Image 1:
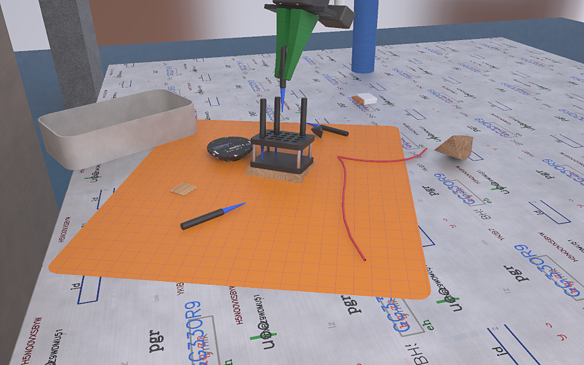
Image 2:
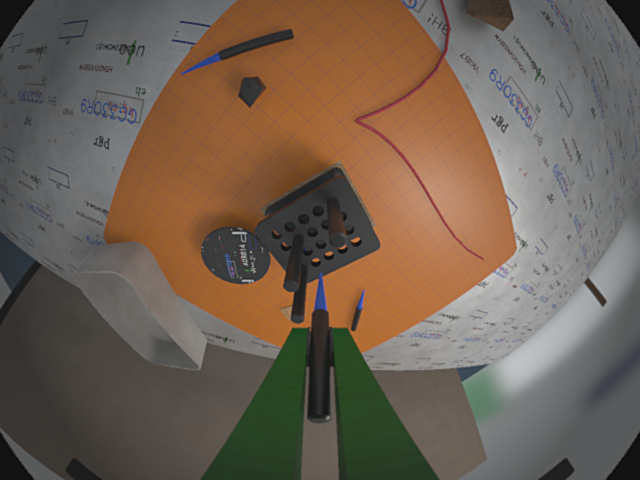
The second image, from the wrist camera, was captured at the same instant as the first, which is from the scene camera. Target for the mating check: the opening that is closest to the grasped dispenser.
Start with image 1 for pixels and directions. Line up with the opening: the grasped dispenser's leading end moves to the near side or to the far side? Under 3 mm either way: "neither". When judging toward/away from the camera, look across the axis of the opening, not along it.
neither
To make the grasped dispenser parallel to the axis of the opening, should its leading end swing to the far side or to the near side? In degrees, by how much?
0 degrees
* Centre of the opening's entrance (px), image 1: (281, 137)
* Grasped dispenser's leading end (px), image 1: (282, 112)
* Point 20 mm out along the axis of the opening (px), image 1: (281, 123)
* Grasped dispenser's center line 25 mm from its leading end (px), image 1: (282, 94)
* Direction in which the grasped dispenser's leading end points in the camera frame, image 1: [-0.03, 0.94, 0.34]
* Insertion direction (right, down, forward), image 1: [-0.04, 0.94, 0.34]
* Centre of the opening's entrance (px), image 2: (320, 244)
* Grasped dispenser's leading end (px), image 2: (320, 273)
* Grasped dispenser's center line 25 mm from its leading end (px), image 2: (320, 301)
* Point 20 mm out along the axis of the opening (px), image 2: (320, 259)
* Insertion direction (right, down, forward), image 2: [0.00, -0.47, 0.88]
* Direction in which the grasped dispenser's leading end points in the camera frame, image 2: [0.01, -0.48, 0.88]
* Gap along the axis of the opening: 36.2 mm
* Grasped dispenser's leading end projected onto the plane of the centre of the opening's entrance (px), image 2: (320, 244)
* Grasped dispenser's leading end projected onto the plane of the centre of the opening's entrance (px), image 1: (281, 137)
